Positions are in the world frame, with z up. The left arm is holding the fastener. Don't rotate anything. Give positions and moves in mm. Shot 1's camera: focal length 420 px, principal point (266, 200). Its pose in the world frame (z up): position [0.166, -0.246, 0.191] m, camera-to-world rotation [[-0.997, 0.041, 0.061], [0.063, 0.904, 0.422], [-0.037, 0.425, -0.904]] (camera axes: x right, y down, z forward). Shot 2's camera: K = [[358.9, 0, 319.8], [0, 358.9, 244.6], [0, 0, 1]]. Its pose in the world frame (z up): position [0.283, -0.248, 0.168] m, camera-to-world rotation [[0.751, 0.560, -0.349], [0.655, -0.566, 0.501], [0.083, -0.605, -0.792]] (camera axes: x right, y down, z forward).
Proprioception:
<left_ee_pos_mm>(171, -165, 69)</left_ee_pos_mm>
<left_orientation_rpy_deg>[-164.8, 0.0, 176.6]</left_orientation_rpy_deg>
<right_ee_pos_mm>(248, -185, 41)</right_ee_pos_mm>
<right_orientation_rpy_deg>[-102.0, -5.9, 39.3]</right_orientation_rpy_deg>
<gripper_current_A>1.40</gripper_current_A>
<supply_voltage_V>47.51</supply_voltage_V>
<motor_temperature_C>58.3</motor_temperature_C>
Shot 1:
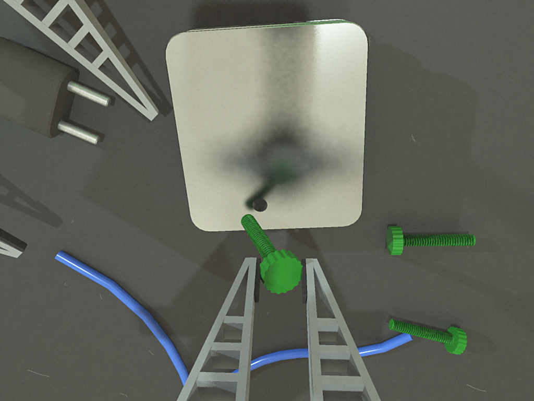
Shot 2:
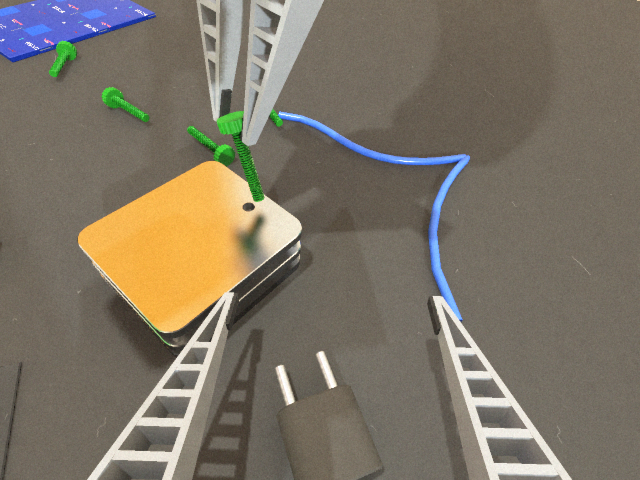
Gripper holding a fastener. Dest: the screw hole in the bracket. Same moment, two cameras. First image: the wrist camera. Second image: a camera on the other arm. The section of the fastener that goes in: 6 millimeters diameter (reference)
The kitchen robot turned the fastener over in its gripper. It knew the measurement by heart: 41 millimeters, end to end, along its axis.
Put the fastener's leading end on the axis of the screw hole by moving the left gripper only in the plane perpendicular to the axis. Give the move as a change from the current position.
(-5, -3, 0)
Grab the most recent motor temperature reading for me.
58.3 C
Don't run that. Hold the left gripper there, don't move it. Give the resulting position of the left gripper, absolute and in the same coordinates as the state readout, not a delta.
(171, -165, 69)
